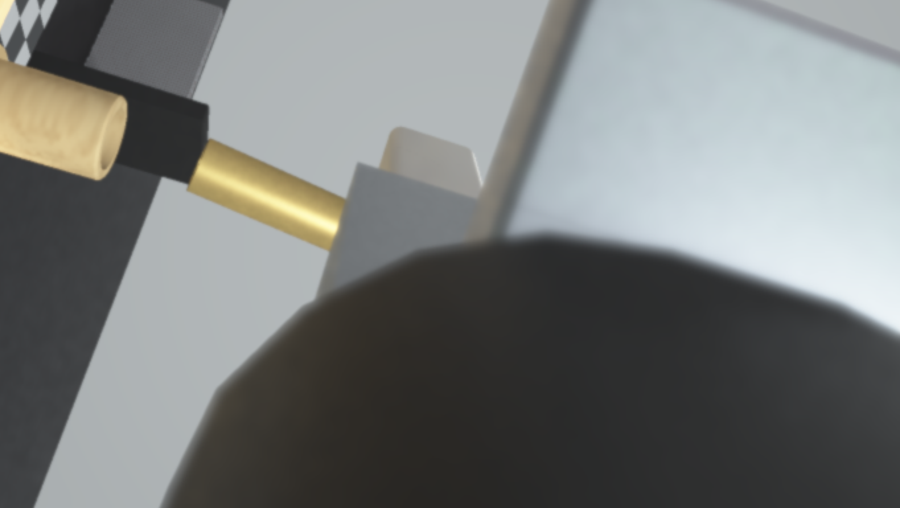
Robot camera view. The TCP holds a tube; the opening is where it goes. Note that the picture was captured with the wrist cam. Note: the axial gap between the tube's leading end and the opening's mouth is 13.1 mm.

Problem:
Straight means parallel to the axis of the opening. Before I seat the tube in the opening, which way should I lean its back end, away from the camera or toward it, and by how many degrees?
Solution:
Toward the camera, by 9 degrees.
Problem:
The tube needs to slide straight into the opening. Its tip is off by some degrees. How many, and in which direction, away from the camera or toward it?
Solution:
9 degrees, toward the camera.
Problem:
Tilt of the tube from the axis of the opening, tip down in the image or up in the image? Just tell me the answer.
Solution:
Up
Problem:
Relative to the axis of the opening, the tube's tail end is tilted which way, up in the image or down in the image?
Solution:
Down
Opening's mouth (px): (112, 139)
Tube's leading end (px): (198, 164)
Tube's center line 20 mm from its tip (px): (317, 216)
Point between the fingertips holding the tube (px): (398, 243)
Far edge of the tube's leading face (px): (197, 163)
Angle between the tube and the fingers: 96 degrees
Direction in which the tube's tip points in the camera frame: [-0.86, -0.39, -0.33]
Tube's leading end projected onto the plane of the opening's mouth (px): (112, 138)
